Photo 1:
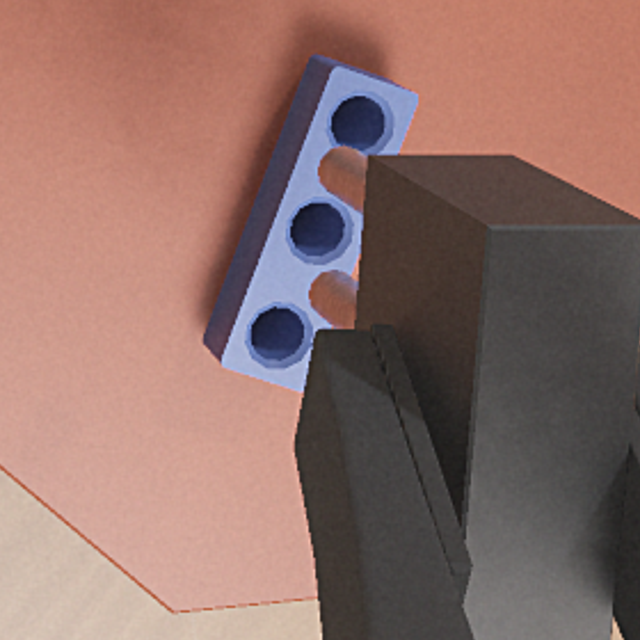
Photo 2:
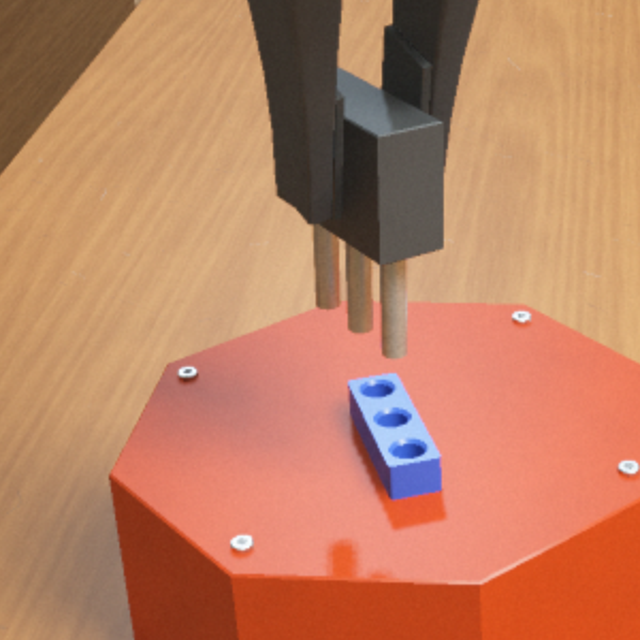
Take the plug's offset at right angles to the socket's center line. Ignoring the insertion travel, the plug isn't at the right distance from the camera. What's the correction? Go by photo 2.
Move it farther from the camera.

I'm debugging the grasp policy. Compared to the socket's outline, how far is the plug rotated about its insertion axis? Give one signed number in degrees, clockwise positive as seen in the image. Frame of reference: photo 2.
-17°

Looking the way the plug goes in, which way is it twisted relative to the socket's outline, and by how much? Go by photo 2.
Counterclockwise, 17°

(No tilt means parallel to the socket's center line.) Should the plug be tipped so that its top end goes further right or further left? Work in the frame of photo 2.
left

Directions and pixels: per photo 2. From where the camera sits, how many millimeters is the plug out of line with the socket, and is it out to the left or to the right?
5 mm, to the left

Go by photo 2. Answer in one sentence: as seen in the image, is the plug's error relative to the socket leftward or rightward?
Its error is leftward.
